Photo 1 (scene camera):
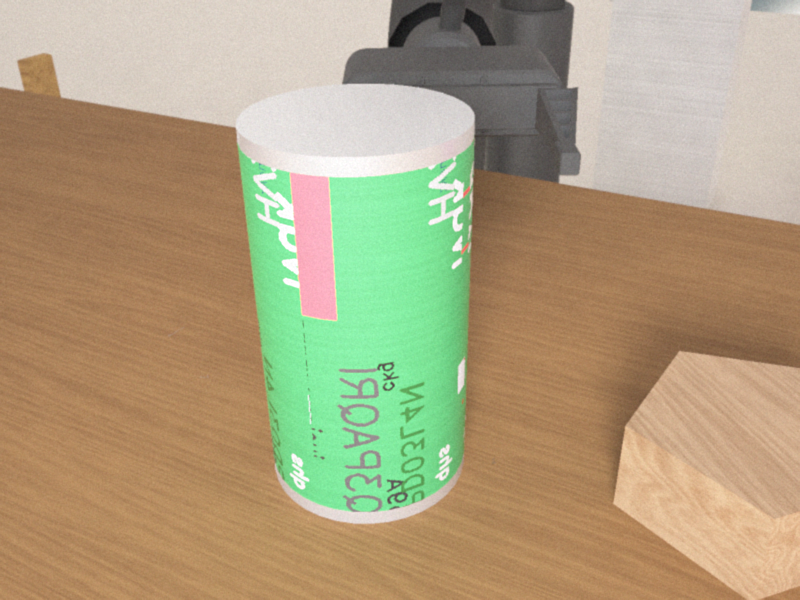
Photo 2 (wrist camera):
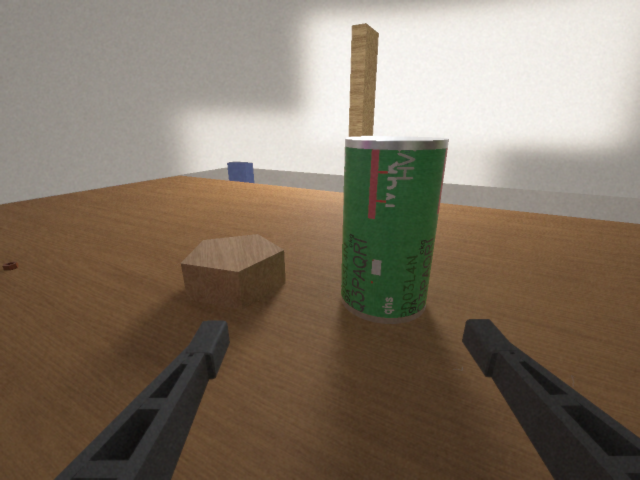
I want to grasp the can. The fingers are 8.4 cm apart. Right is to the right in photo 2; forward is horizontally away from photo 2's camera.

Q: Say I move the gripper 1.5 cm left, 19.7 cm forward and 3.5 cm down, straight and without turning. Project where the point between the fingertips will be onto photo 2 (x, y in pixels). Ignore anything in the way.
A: (314, 235)

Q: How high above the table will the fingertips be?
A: 2.6 cm

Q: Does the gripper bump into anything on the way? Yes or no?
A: Yes
